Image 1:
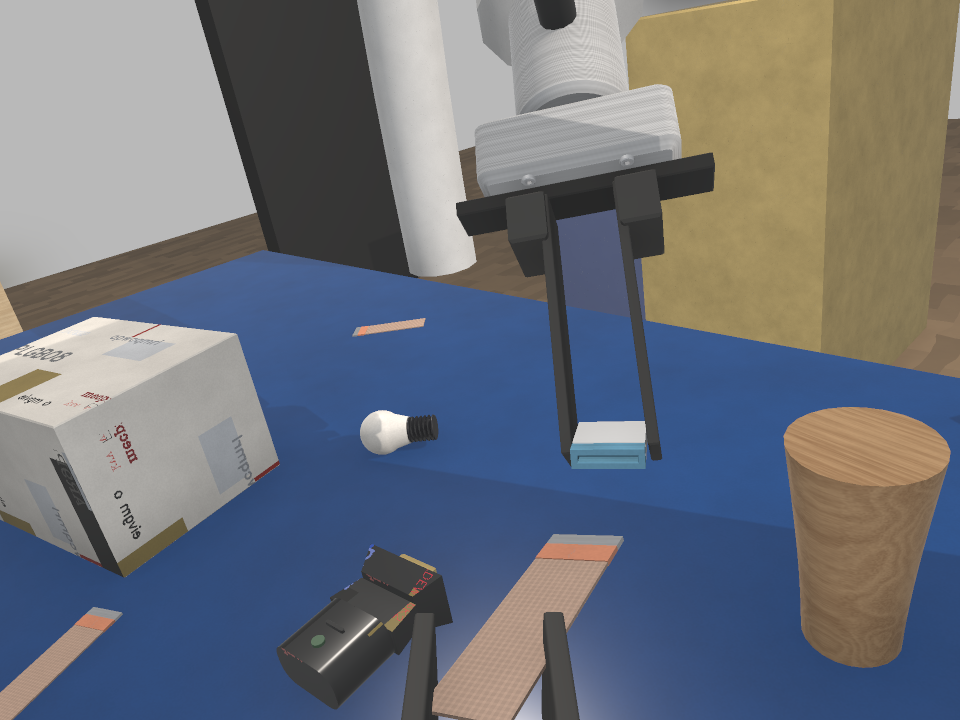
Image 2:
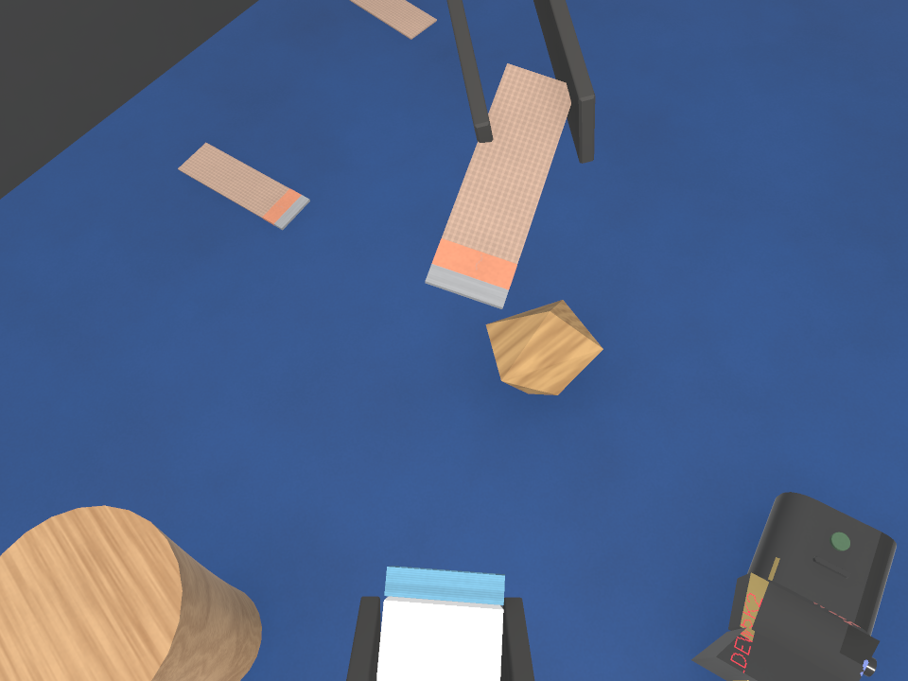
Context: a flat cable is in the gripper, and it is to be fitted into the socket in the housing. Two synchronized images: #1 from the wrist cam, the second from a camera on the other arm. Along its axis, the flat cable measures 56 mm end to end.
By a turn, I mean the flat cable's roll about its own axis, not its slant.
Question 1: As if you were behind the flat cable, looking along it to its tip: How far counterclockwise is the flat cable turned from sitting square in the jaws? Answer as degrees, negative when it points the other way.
15

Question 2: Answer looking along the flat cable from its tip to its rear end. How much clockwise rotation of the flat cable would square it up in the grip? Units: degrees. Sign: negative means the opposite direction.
-15

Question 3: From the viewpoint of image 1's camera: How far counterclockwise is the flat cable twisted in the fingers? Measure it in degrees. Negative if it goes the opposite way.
15

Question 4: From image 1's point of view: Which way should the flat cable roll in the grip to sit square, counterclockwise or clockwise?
Clockwise
